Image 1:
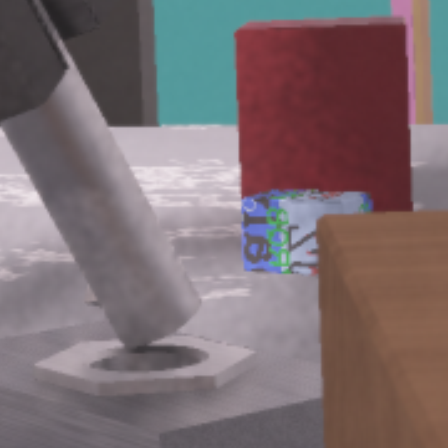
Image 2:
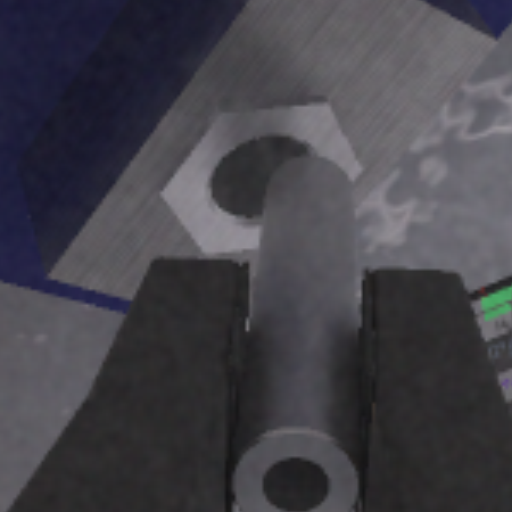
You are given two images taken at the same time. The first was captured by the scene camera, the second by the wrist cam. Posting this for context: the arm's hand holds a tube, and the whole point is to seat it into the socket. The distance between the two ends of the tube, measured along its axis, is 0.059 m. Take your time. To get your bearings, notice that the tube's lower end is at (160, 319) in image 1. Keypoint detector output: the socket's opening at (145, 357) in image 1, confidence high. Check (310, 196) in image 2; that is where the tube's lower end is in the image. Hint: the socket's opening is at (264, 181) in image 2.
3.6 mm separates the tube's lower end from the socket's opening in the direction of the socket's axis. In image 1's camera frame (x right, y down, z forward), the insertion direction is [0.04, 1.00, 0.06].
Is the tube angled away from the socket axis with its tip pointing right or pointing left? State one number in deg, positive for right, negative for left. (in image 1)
24
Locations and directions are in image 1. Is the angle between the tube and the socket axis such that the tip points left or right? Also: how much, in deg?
24° right
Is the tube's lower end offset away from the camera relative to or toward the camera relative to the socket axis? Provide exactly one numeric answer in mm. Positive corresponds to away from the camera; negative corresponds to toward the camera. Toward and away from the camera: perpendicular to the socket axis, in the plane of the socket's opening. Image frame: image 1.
4.4
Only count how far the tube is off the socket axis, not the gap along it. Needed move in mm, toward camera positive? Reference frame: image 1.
4.4 mm
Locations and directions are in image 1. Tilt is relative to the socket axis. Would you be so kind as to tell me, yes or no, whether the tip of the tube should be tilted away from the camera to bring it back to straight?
No
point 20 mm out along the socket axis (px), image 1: (138, 189)
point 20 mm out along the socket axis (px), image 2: (316, 294)
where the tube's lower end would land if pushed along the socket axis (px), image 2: (300, 177)
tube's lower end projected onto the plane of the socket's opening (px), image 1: (161, 349)
